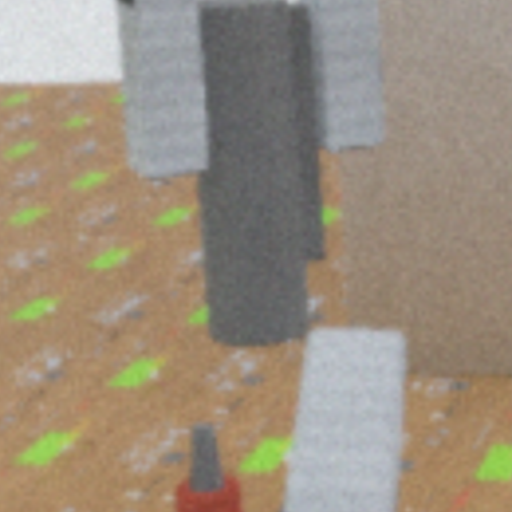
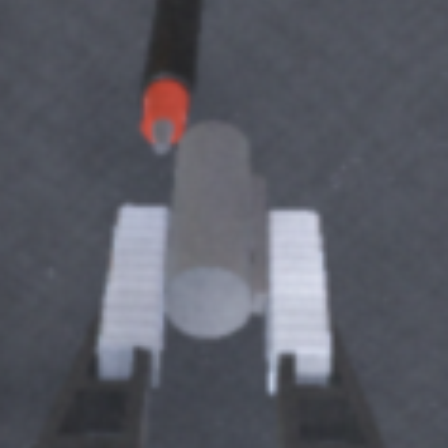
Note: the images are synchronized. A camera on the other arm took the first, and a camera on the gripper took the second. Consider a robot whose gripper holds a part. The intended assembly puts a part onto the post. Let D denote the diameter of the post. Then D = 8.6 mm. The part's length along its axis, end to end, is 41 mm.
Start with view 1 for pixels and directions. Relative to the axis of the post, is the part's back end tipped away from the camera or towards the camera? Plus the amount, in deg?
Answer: 0°

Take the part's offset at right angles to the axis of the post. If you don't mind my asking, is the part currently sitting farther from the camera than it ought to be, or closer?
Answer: farther

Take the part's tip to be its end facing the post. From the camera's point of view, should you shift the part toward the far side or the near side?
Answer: The near side

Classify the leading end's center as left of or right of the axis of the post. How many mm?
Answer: 7.6 mm right

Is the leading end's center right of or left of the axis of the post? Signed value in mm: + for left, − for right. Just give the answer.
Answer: -7.6
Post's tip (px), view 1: [202, 426]
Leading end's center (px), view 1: [259, 332]
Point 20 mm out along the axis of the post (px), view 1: [189, 262]
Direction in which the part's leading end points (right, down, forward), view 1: [0.06, 0.99, 0.15]
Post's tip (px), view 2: [160, 148]
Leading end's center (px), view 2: [213, 151]
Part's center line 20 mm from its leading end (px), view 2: [210, 216]
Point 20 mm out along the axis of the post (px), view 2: [152, 210]
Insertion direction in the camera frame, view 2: [0.01, -0.44, 0.90]
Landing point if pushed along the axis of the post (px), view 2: [214, 127]
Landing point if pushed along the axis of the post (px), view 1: [264, 399]
